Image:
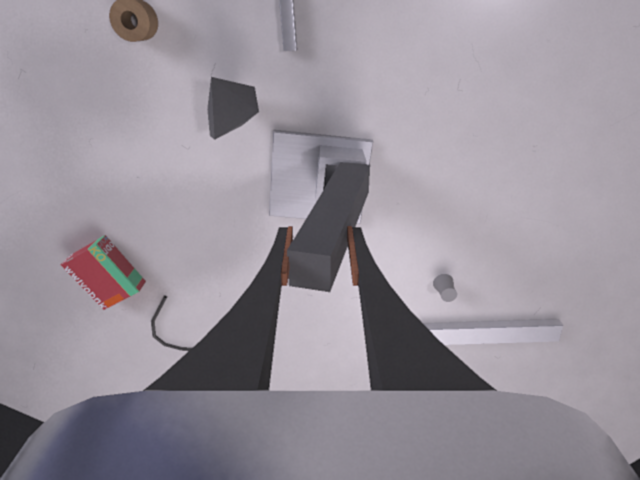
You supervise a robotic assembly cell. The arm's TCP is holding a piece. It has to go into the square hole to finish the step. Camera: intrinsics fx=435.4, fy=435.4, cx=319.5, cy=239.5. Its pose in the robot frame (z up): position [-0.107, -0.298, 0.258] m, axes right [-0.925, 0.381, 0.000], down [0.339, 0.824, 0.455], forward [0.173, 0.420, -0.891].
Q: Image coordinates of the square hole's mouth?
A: (340, 181)
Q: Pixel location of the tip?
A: (354, 177)
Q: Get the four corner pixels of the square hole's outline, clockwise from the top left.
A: (325, 164), (359, 167), (354, 198), (322, 195)
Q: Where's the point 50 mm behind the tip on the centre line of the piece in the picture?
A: (334, 219)
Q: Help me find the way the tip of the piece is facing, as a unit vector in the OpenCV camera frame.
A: [0.25, -0.50, 0.83]
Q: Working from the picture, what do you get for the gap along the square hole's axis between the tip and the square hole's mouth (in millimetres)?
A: 2.7 mm
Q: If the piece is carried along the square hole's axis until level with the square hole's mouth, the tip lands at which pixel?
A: (354, 175)
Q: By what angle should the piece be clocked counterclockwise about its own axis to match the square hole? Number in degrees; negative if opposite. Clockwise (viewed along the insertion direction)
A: -6
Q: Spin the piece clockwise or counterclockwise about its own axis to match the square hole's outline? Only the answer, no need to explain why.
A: clockwise
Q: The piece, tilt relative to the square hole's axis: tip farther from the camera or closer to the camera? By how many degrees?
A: closer, 1°
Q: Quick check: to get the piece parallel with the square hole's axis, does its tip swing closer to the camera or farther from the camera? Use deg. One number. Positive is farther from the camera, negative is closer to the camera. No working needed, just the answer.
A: 1
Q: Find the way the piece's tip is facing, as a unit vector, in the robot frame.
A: [-0.26, 0.04, -0.97]
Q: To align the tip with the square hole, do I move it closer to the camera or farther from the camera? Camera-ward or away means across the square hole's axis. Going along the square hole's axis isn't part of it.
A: farther
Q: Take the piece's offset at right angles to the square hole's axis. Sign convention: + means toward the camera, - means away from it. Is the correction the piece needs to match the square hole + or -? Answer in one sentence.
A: The correction is -.
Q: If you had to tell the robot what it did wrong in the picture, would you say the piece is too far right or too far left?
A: I'd say it's too far right.
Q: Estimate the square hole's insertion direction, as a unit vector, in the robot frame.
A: [0.00, 0.00, -1.00]
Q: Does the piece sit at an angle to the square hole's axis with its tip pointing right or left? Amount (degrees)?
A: right, 15°
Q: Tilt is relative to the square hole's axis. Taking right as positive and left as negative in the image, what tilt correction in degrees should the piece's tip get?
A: -15°
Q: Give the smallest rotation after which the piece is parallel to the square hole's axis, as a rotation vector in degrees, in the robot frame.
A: [-2, -15, 0]
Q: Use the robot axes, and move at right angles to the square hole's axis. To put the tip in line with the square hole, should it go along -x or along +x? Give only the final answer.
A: +x
